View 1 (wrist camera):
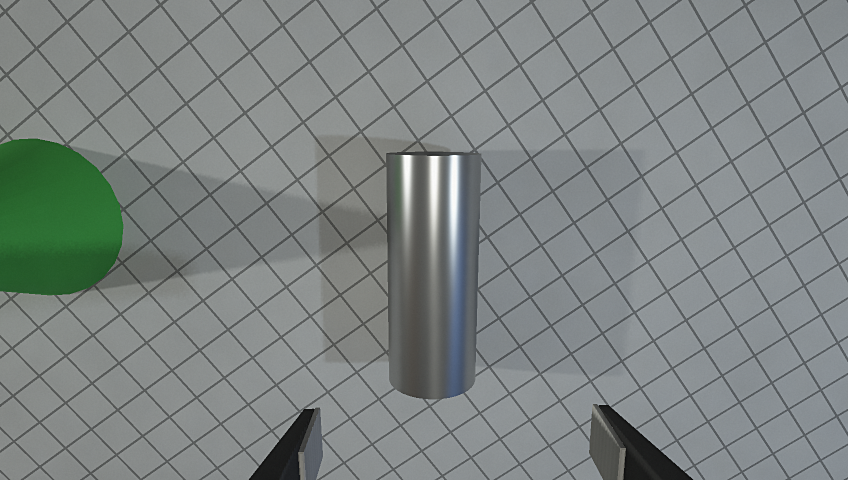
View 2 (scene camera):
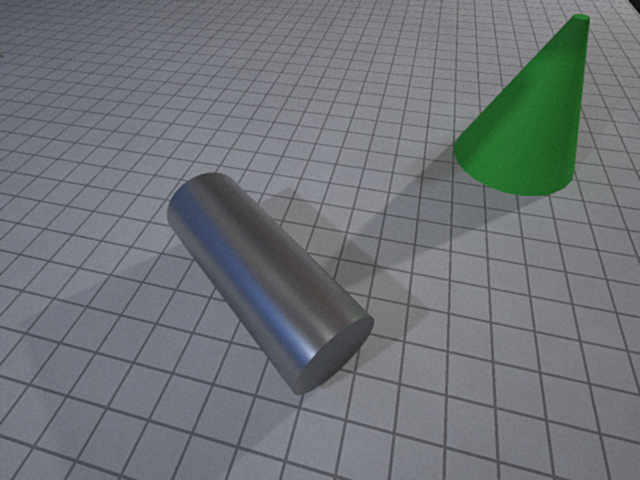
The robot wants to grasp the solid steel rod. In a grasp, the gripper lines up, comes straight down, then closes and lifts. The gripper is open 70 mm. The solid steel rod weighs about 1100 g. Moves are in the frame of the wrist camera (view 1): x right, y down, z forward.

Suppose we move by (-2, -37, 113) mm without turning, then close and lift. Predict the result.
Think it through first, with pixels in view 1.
Open fingertips: (364, 265) and (508, 264)
Their height above the table: 8 mm
Way in: clear.
The fingers overlap it by 34 mm from their tips.
Width at the pads: 41 mm
Once gripped, the pads press on it head-on.
Weight: about 1100 g
Center of mass: (432, 270), 1 mm horizontally from the middle of where it's gripped
The pads can hold that.
Answer: It's held firmly, and lifts cleanly.
